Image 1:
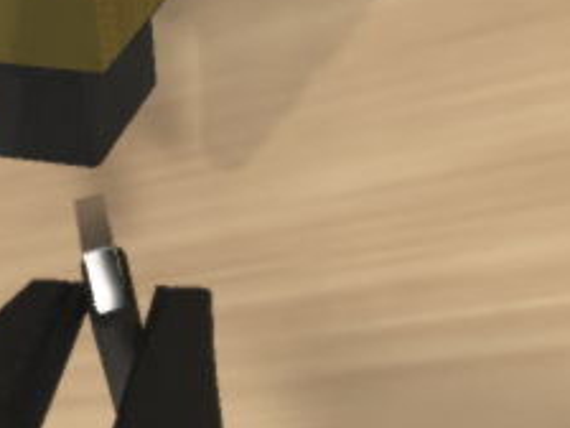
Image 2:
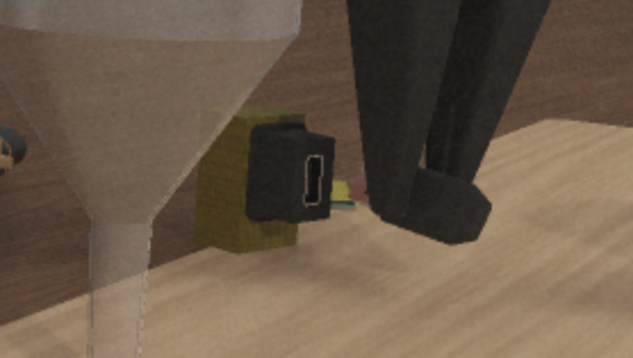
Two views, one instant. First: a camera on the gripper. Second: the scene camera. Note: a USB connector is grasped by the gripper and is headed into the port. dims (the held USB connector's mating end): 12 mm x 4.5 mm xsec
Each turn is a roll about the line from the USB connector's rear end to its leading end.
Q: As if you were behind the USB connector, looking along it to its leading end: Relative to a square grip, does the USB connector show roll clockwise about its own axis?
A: Yes
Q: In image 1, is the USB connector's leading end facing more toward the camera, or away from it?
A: Toward
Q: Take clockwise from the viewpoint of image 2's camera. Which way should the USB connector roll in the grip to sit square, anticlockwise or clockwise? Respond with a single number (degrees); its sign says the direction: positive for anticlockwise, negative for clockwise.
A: 22.4
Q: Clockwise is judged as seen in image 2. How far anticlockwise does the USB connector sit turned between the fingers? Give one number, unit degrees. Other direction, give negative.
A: -22.4
